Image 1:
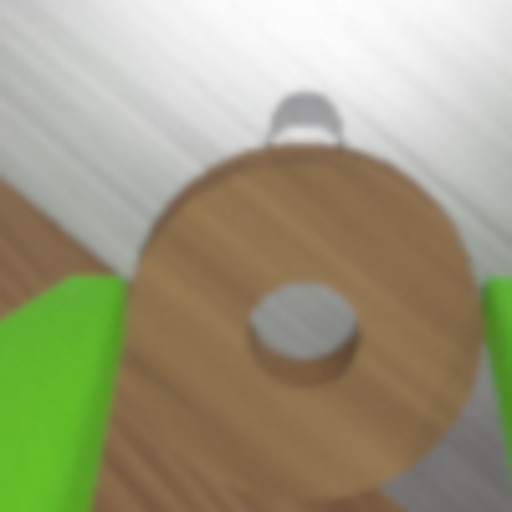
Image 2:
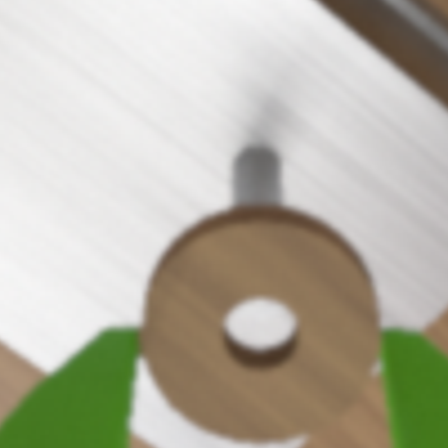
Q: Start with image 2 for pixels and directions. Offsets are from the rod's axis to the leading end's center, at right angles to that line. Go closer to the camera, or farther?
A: Farther.
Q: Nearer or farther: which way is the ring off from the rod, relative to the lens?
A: Nearer
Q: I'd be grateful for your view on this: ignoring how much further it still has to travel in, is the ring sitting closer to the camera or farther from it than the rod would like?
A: closer
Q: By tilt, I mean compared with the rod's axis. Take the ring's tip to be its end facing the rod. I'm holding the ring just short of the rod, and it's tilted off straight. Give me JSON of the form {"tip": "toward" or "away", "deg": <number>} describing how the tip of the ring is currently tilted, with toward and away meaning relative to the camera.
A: {"tip": "away", "deg": 9}
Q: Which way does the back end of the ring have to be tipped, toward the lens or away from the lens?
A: Away from the lens
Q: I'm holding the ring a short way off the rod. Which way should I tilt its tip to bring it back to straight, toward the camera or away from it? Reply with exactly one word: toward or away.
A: toward
